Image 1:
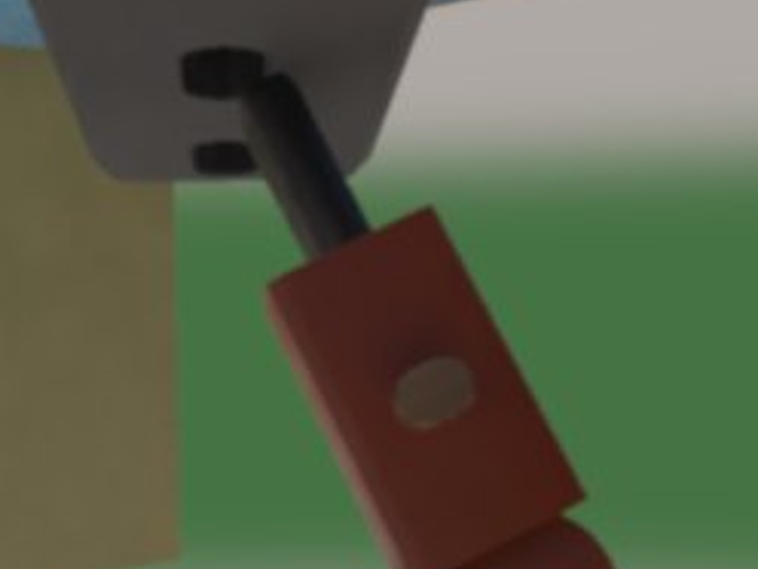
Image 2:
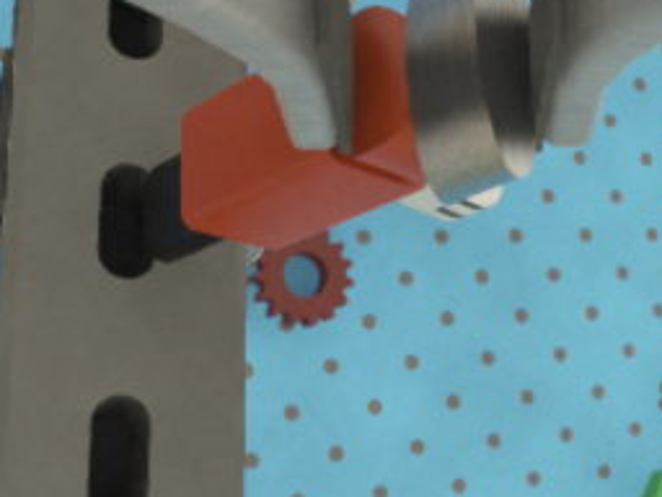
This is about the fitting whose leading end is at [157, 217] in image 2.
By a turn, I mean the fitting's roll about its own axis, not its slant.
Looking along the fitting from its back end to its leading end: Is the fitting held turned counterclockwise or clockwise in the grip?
Counterclockwise
